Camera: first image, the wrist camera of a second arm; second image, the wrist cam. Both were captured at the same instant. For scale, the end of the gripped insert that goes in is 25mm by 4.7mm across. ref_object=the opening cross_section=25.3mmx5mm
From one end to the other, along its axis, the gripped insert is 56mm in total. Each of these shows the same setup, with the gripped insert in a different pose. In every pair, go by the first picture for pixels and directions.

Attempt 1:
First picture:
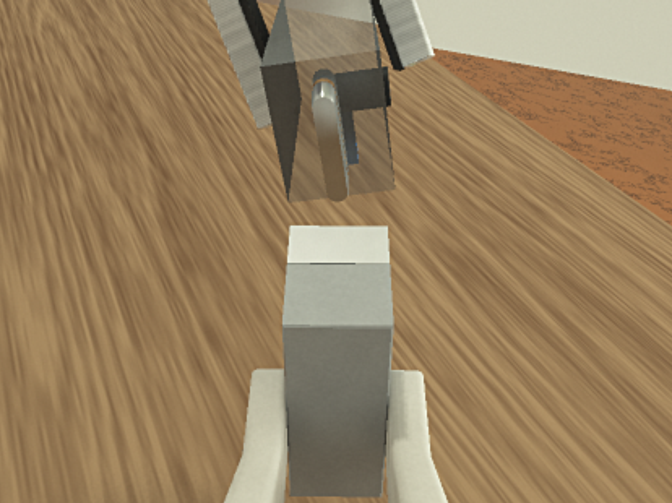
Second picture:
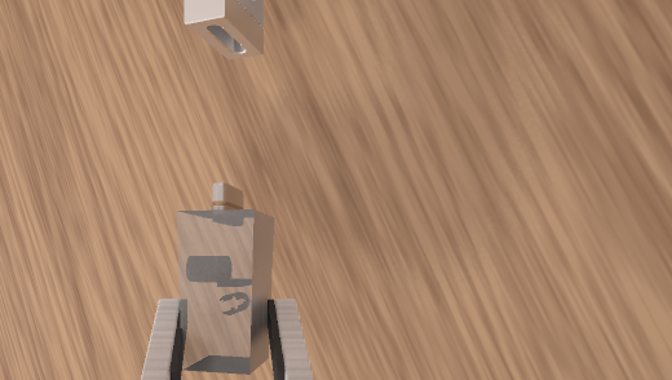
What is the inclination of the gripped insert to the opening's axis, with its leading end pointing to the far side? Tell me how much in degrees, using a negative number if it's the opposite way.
0

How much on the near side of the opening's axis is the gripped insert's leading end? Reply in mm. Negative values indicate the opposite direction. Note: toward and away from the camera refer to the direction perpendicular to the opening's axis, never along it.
1.3

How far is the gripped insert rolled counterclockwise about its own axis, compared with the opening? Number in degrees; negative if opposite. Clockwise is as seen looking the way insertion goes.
-8
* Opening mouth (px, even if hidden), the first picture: (337, 315)

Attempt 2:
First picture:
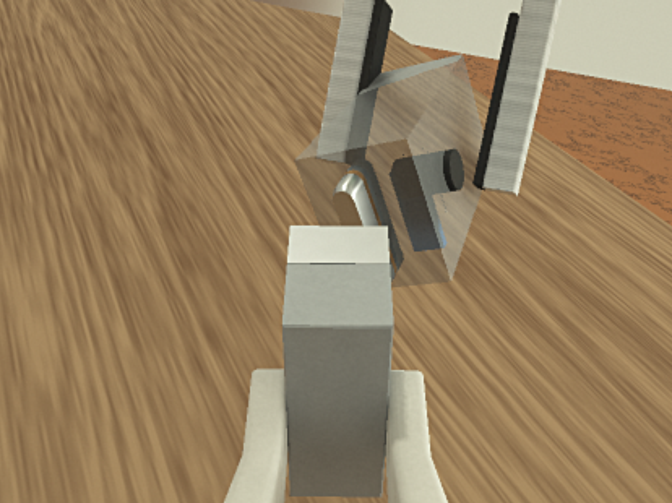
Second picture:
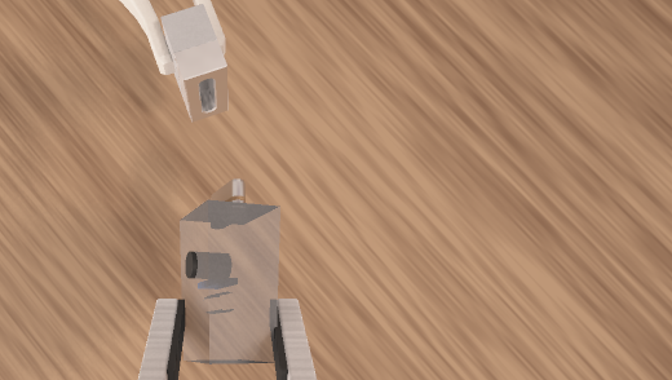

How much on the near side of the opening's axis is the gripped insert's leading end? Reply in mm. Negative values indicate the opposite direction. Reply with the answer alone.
-7.4

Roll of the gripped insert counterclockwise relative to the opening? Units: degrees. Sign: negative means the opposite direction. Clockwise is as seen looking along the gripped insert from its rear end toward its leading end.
-21
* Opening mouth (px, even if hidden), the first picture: (337, 315)
